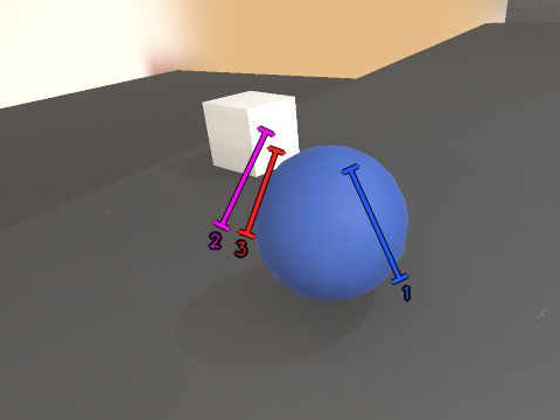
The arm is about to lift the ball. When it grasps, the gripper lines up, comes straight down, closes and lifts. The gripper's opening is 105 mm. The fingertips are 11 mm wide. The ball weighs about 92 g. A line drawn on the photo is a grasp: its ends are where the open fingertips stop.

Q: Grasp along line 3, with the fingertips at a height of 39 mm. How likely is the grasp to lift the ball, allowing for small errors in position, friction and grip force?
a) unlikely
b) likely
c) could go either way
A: a
